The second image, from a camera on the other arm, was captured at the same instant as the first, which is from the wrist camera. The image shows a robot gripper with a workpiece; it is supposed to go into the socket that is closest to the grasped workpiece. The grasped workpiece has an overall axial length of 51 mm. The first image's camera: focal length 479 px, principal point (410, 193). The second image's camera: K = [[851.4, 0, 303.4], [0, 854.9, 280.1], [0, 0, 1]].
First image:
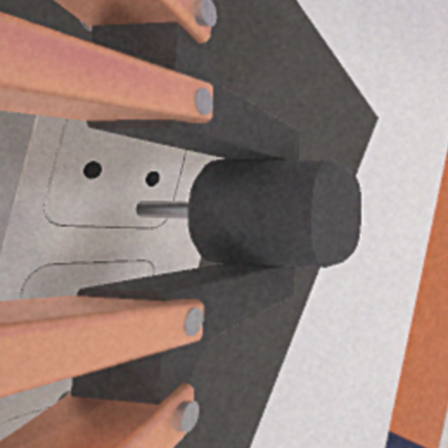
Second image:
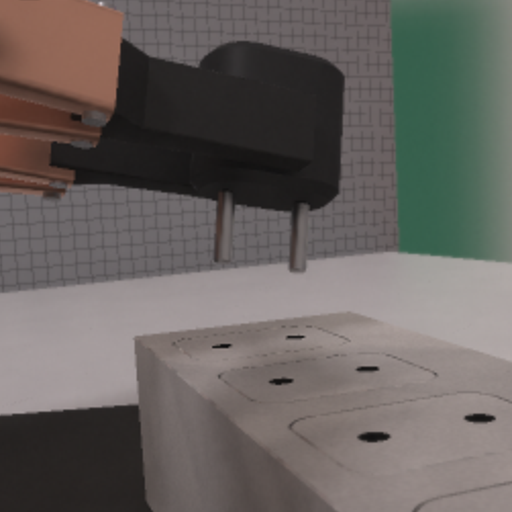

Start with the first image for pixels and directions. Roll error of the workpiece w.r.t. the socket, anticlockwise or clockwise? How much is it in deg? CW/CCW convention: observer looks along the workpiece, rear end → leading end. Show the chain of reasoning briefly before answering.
Across its leading end, its midline runs from (165, 217) to (165, 201)
Matched to the socket, that would run from (164, 217) to (165, 201)
So it's rolled about 1° anticlockwise
Answer: 1° anticlockwise

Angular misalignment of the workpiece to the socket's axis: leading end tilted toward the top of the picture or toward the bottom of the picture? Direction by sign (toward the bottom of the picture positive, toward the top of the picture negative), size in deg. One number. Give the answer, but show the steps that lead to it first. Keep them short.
Leading end at (165, 209)
50 mm back along its center line: (343, 214)
If it were straight, that would be at (319, 260)
The difference has a component of 52.6 px toward the top of the picture
At about 4.13 px/mm, that's 52.6 / 4.13 = 12.7 mm
Its rear end leans asin(12.7 / 50) = 15° that way, so its leading end points toward the bottom of the picture
Answer: 15

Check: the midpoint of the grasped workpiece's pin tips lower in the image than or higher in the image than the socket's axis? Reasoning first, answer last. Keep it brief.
Leading end at (165, 209), socket at (124, 174)
Gap along the axis ≈ 18.8 mm
Pushed straight in, it lands at (117, 193)
Its miss has a component of 20.2 px toward the bottom of the picture
Scale that way ≈ 3.56 px/mm
Offset = 20.2 / 3.56 = 5.7 mm
Answer: lower

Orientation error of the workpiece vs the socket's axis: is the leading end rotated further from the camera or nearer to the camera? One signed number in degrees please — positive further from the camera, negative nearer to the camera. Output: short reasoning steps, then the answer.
If it were straight, the workpiece would be seen about 44° from end-on
It's seen about 54° from end-on
Its rear end leans 54 - 44 = 10° further from the camera, so its leading end points nearer to the camera
Answer: -10
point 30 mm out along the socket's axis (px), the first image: (203, 199)
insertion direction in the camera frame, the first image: [-0.91, -0.23, 0.36]
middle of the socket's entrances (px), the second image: (259, 341)
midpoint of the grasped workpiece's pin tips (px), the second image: (260, 267)
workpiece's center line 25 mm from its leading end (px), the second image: (266, 165)
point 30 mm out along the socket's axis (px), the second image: (252, 219)
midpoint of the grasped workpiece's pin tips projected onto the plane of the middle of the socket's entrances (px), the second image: (264, 345)
